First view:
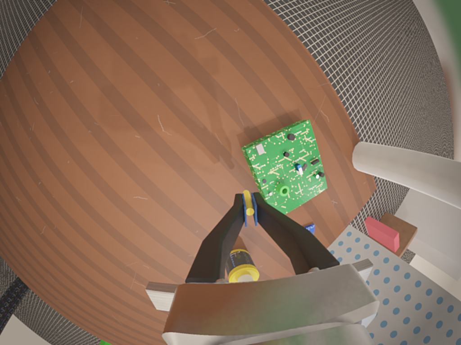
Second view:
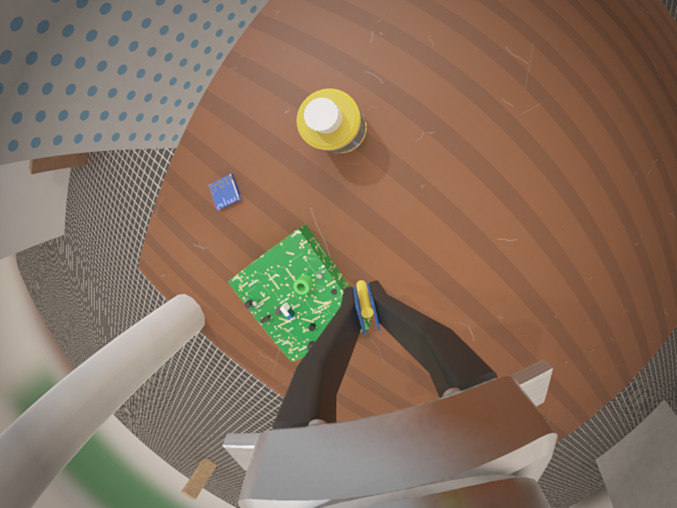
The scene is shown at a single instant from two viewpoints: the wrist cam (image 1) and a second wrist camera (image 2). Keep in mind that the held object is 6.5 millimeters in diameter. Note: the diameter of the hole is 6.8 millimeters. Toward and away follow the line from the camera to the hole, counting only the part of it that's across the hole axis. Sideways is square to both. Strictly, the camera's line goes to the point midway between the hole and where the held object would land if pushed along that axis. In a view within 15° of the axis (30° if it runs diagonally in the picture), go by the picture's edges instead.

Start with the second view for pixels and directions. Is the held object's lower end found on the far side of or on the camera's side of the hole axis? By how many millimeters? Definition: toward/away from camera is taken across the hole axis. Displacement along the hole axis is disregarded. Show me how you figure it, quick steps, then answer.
The second view: leading end at [361, 284], hole at [300, 287]
The first view: leading end at [246, 193], hole at [284, 191]
Let g be the gap along the axis, d the offset away from the second view's camera, and s the offset to the right in the second view
s ≈ 36.3 mm
In the second view it looks -26.6 mm out along the axis: 0.53 g + 0.83 d - 0.15 s = -26.6
In the first view it looks 23.0 mm across the axis (down is positive): -1.0 d - 0.08 s = 23.0
Solving: g = 0.7 mm, d = -25.9 mm
Answer: 25.9 mm to the camera's side
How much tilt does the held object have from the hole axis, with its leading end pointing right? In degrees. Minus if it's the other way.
-9
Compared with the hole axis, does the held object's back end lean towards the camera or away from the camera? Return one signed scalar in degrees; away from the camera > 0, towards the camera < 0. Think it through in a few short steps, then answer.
Leading end at [361, 284]
30 mm back along its center line: [365, 303]
If it were straight, that would be at [354, 306]
The difference has a component of 6.8 px towards the camera
At about 1.51 px/mm, that's 6.8 / 1.51 = 4.5 mm
Its back end leans asin(4.5 / 30) = 9° that way, so its leading end points away from the camera
Answer: -9
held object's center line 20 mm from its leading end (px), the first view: [247, 201]
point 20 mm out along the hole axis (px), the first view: [294, 197]
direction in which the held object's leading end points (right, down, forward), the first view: [0.00, -0.25, 0.97]
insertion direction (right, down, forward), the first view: [-0.21, -0.22, 0.95]
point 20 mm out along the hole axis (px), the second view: [291, 299]
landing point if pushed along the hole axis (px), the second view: [361, 284]
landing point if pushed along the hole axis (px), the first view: [245, 192]
